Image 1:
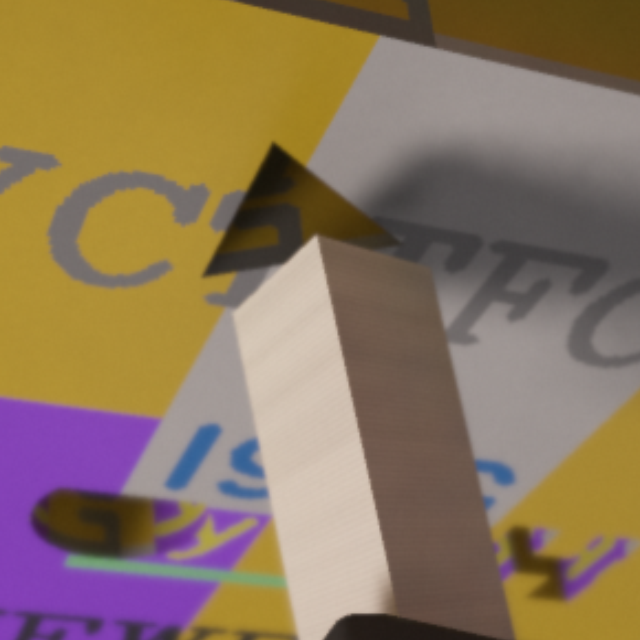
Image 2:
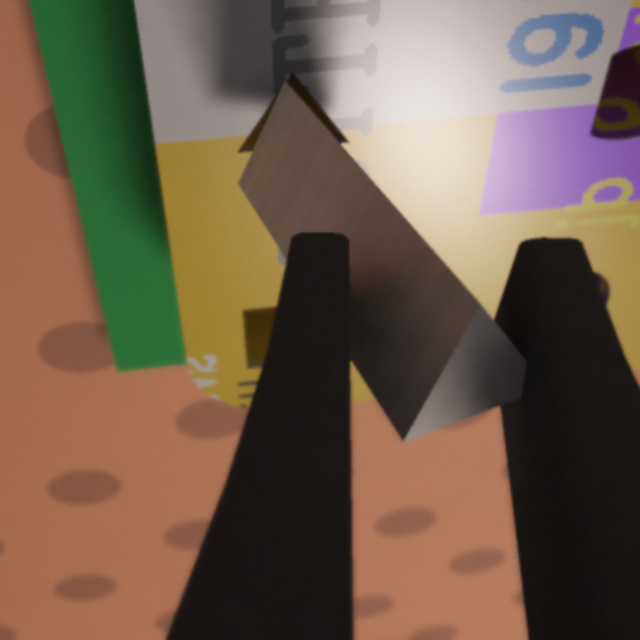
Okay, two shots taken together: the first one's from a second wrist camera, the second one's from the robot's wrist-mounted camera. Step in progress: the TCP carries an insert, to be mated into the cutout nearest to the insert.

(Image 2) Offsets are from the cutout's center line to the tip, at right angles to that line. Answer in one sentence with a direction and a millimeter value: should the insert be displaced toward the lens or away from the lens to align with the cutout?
It should be displaced 1 mm away from the lens.

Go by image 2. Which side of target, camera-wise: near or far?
Near.

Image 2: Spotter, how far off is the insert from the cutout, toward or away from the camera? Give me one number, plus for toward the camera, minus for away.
+1 mm

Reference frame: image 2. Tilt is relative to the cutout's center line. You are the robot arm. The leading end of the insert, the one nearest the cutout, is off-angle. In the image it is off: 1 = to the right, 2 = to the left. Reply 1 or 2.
2

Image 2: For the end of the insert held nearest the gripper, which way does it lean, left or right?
right

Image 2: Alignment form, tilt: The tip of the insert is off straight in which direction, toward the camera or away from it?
The tip is off straight by 12° away from the camera.

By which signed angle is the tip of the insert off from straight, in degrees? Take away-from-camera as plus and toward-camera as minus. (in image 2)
+12°

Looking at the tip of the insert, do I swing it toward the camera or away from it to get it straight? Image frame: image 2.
Toward
